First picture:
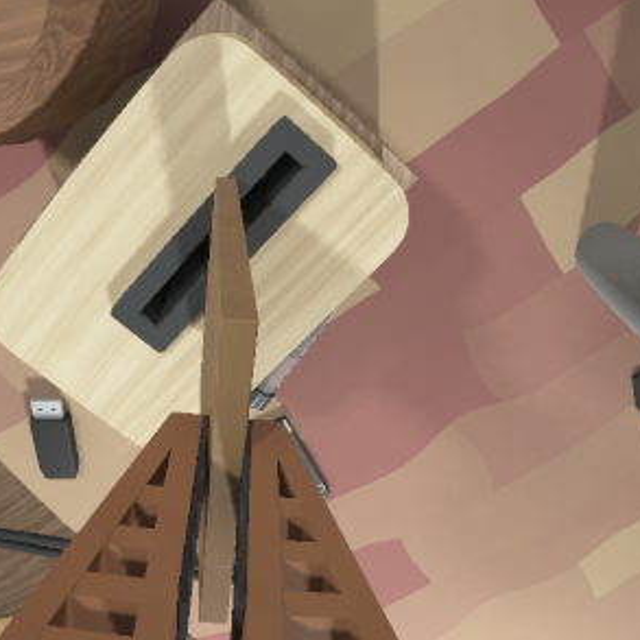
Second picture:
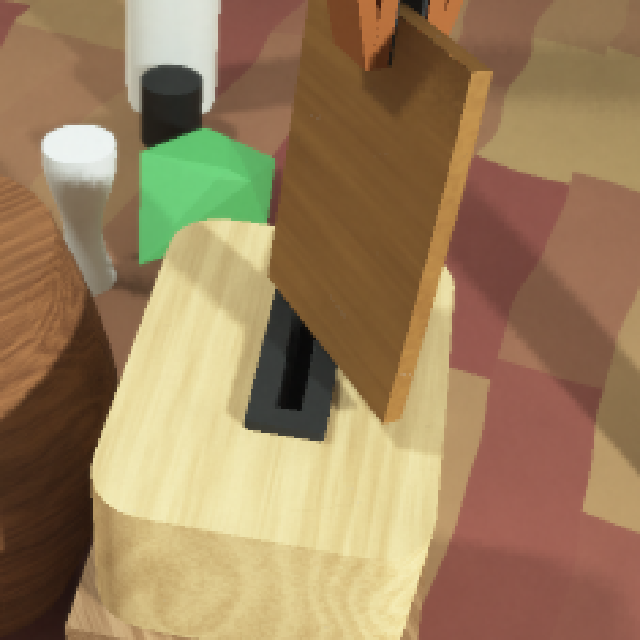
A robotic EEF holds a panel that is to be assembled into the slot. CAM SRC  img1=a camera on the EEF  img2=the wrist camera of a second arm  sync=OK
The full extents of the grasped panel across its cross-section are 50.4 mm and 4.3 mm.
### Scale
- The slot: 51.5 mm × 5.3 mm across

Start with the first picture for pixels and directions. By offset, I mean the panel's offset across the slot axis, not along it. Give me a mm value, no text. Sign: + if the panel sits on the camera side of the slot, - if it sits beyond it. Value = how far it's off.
-9.4
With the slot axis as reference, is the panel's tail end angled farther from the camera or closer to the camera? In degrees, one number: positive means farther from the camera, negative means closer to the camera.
-1
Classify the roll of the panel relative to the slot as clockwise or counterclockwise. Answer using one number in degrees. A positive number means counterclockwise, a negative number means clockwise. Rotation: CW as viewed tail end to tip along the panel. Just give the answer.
36
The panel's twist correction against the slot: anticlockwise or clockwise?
The twist correction is clockwise.
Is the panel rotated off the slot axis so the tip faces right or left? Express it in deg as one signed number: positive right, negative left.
-4
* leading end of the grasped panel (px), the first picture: (216, 284)
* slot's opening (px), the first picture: (217, 241)
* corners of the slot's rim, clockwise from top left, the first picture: (285, 151), (303, 166), (157, 325), (139, 312)
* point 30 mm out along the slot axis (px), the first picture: (207, 290)
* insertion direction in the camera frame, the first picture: [0.00, -0.43, 0.90]
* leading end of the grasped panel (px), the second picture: (330, 344)
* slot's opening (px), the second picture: (305, 325)
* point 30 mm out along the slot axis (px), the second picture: (318, 214)
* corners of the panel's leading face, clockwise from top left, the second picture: (267, 277), (283, 273), (400, 420), (382, 425)
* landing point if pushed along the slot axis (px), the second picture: (329, 352)
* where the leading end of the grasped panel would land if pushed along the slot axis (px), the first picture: (217, 281)
